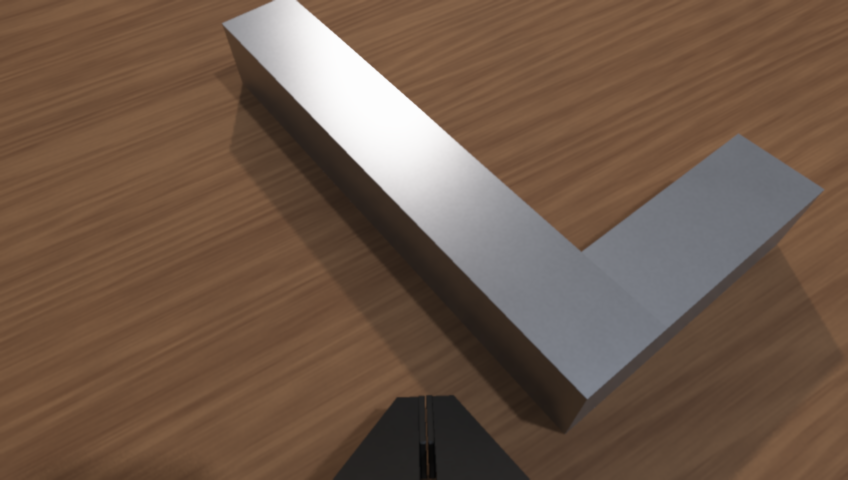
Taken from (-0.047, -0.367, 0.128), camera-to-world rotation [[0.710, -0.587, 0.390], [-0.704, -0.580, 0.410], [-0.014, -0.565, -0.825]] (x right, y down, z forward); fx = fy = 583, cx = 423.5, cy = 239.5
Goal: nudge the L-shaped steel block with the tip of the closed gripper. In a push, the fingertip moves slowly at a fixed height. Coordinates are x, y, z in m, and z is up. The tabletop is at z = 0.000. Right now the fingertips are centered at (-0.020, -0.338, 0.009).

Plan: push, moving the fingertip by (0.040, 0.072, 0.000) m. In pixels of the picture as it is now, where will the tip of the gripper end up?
(348, 136)

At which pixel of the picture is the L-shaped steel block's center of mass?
(476, 193)

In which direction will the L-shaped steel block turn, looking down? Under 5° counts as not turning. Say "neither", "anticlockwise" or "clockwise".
clockwise

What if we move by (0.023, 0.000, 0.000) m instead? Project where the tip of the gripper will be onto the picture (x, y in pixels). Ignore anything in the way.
(499, 339)
